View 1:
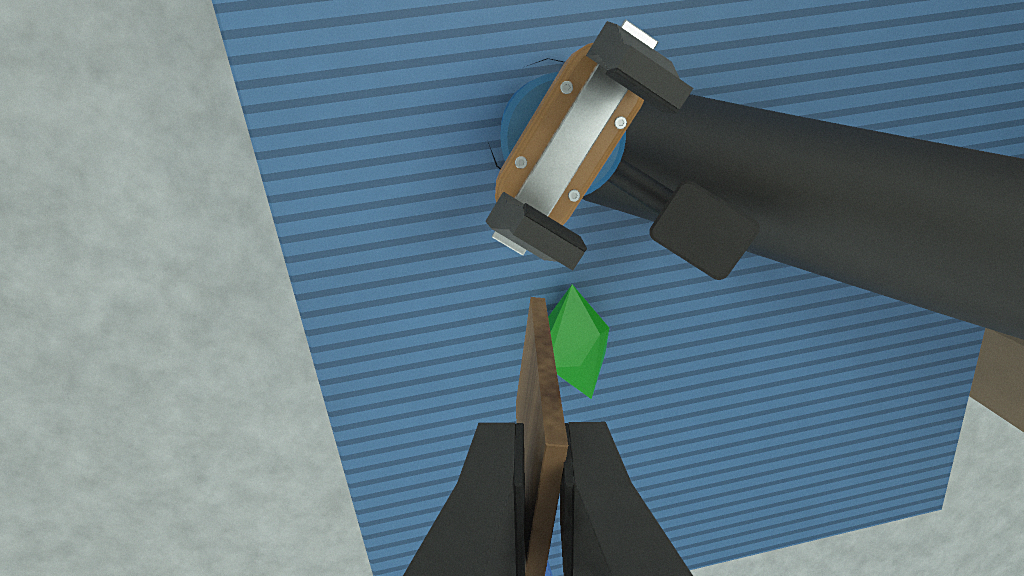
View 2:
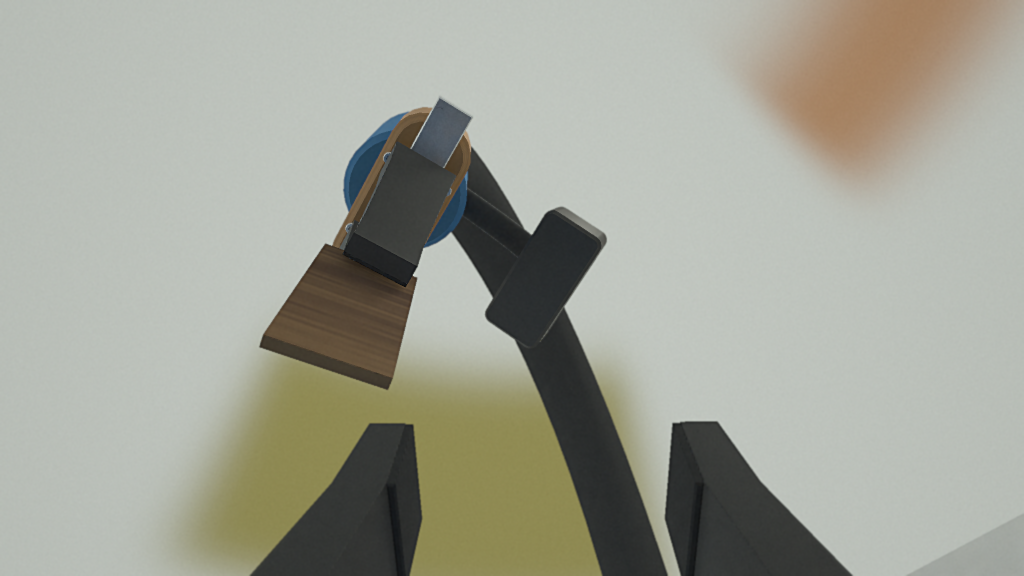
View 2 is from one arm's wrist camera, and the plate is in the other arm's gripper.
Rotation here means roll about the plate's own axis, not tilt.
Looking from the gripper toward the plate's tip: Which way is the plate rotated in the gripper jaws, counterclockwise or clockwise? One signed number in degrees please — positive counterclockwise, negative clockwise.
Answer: -8.1
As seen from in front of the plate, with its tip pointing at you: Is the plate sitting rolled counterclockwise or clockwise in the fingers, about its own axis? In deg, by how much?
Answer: 8.1° counterclockwise
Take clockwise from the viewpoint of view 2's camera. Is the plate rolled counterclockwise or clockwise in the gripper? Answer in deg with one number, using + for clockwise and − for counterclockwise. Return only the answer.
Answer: -8.1
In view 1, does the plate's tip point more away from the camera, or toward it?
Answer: Away
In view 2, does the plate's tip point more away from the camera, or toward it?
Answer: Toward
